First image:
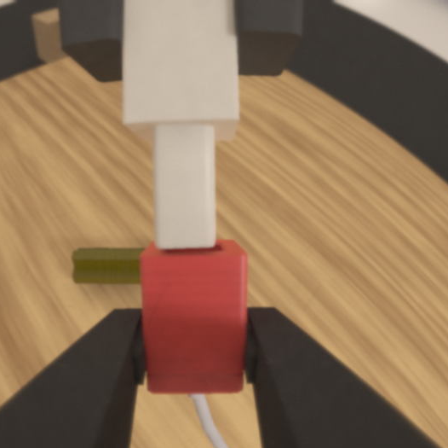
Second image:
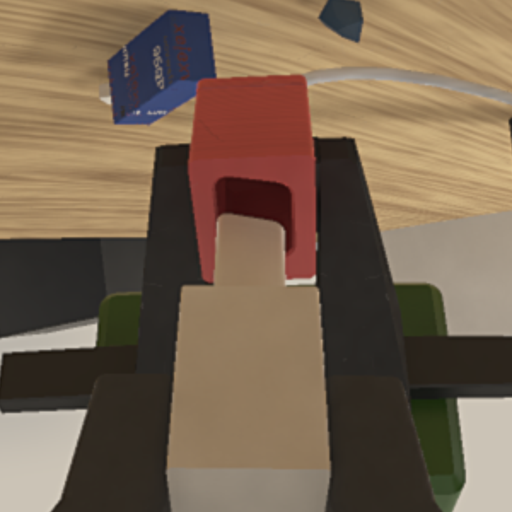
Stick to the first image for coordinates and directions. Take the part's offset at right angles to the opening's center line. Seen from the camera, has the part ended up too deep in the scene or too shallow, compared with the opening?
Too shallow
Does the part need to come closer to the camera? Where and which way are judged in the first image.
No.
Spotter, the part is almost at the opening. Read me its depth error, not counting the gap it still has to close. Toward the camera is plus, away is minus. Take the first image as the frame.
+4.5 mm
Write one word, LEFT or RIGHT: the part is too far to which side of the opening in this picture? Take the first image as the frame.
LEFT
